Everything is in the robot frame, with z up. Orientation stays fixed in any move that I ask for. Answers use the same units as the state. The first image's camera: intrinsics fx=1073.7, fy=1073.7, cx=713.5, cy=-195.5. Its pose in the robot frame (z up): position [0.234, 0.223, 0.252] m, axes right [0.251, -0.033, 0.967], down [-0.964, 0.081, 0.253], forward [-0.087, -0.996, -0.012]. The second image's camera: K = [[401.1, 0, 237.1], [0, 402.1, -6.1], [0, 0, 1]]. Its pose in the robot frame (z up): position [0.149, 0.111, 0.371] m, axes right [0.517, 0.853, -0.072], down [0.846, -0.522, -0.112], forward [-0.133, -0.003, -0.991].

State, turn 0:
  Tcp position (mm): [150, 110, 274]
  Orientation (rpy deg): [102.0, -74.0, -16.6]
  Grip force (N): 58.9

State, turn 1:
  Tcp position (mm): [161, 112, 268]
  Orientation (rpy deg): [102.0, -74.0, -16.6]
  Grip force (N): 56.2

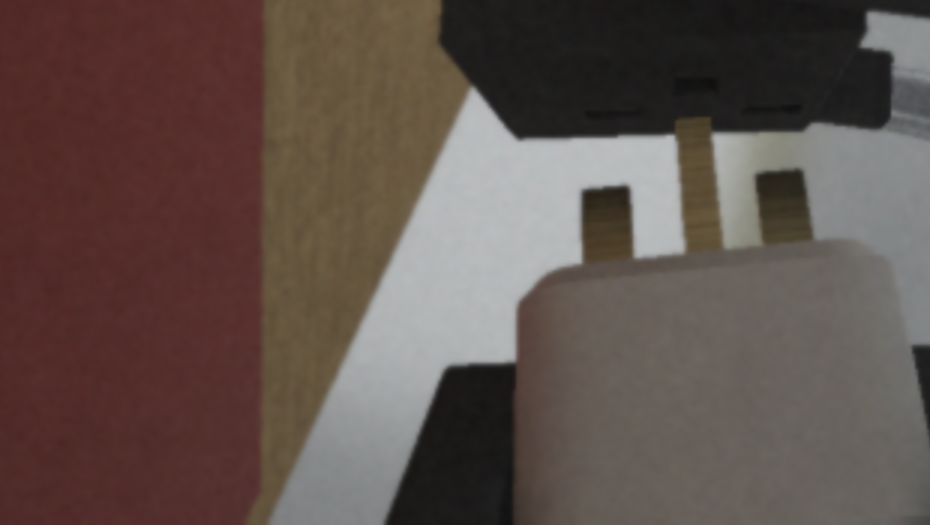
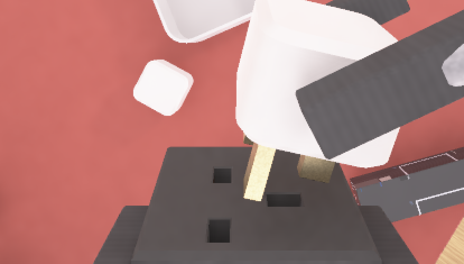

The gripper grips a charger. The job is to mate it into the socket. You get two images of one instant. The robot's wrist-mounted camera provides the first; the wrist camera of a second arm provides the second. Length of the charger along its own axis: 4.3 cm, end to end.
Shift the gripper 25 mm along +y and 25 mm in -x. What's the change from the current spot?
[-25, 25, 0]
